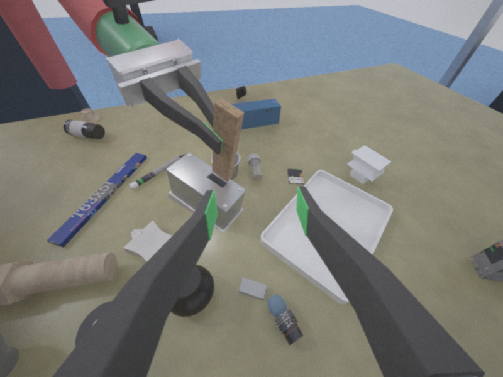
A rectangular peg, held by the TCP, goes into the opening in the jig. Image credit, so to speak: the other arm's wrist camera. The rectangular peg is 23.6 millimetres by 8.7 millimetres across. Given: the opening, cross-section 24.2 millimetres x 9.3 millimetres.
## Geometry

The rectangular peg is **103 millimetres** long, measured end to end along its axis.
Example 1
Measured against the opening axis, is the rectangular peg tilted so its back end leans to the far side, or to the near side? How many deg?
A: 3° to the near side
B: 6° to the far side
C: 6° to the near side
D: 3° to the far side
C
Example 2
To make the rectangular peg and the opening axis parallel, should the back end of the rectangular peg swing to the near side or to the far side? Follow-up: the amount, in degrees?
6° to the far side
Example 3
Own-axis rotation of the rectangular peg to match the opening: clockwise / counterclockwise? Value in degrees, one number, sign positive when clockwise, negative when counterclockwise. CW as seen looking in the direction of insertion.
0
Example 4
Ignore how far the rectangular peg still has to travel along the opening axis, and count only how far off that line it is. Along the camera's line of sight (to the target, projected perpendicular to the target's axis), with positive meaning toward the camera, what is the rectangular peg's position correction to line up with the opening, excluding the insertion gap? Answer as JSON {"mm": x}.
{"mm": 4.4}
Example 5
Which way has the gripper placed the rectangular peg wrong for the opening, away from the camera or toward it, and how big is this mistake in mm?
Away from the camera, 4.4 mm.
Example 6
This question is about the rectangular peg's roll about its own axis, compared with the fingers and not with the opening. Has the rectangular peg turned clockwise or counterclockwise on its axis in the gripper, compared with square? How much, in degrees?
12° counterclockwise
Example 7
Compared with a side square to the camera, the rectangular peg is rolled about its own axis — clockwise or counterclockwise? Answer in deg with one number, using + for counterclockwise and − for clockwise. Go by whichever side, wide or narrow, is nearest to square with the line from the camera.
-33
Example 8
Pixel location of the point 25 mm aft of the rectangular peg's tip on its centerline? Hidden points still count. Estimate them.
(223, 162)
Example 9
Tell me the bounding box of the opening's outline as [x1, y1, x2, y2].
[207, 172, 227, 187]
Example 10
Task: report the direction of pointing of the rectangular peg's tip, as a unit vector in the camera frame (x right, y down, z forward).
[-0.20, 0.48, 0.85]
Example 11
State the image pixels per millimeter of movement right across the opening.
0.8
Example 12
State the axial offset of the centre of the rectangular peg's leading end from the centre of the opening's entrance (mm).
6.5
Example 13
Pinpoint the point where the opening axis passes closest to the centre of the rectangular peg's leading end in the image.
(217, 176)
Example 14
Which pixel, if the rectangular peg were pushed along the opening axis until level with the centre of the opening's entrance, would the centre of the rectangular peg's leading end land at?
(221, 177)
